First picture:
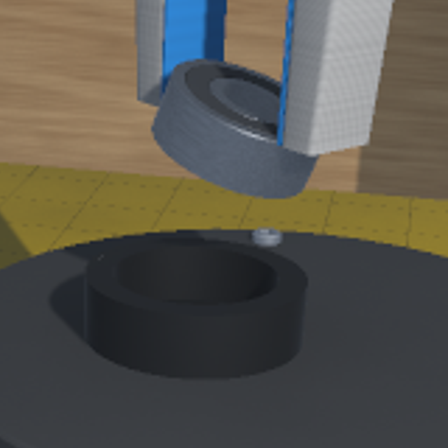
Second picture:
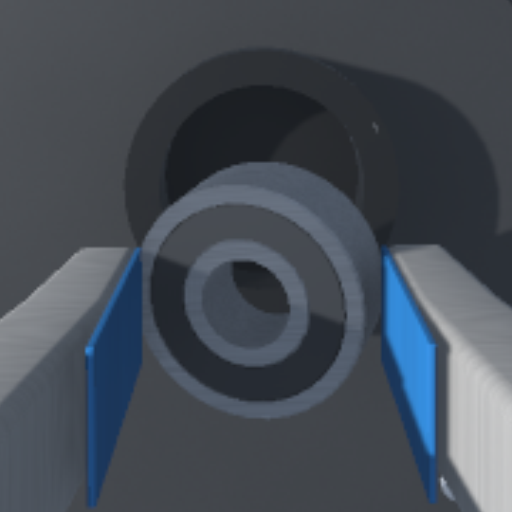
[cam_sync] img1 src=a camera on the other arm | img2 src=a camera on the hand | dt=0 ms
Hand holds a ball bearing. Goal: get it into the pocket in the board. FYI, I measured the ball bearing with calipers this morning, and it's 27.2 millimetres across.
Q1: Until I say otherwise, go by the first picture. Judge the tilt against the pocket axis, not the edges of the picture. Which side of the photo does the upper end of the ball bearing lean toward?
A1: The right.
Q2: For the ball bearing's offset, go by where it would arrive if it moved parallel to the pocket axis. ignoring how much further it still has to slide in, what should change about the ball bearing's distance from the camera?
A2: make it closer
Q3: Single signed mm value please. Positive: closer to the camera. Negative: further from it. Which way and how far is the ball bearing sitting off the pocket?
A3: -5.6
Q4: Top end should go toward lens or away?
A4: away
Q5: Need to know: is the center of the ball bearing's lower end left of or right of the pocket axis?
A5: Right
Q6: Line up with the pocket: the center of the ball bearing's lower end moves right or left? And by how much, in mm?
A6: 4.3 mm left
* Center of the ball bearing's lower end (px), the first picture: (229, 153)
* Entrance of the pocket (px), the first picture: (195, 274)
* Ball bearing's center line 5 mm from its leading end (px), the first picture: (240, 126)
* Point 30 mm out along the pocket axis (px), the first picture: (205, 94)
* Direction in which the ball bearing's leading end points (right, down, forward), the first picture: [-0.31, 0.76, 0.57]
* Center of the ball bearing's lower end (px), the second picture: (272, 272)
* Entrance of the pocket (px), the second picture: (262, 187)
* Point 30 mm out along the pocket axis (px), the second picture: (262, 232)
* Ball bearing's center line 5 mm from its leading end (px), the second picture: (259, 288)
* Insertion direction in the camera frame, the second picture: [-0.02, -0.03, 1.00]
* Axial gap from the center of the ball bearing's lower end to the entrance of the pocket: 19.2 mm
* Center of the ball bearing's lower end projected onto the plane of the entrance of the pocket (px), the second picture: (270, 238)
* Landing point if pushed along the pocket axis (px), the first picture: (222, 264)
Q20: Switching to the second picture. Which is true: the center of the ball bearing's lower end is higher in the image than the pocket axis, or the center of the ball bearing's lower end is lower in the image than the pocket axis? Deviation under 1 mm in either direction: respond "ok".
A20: Lower
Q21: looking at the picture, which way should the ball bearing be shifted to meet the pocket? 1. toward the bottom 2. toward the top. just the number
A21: 2
